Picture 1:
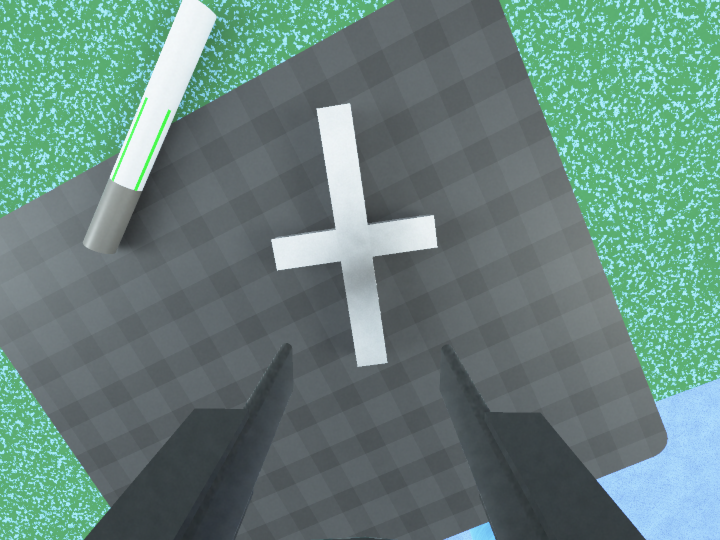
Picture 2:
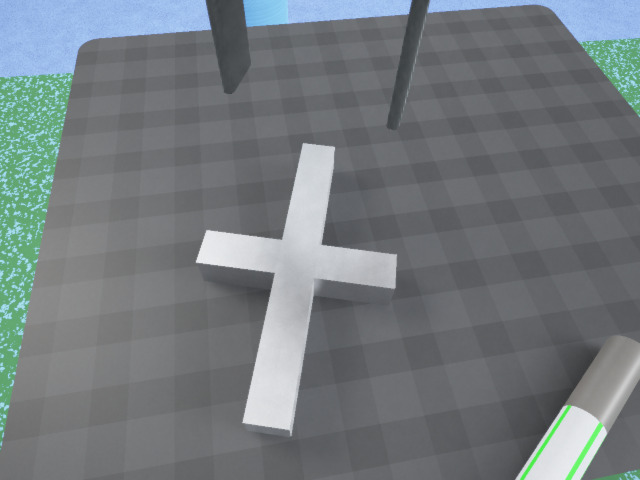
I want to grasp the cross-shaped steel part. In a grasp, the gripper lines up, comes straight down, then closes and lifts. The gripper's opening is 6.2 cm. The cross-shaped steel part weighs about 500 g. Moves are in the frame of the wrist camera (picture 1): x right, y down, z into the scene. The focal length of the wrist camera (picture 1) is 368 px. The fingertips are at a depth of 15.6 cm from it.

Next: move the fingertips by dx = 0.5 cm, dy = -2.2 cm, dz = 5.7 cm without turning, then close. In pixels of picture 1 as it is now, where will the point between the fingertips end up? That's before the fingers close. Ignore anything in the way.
(373, 303)

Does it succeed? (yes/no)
yes

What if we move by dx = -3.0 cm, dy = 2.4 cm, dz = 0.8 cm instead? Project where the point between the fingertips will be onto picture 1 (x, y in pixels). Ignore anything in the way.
(299, 415)

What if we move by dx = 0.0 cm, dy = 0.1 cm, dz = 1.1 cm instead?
(365, 362)
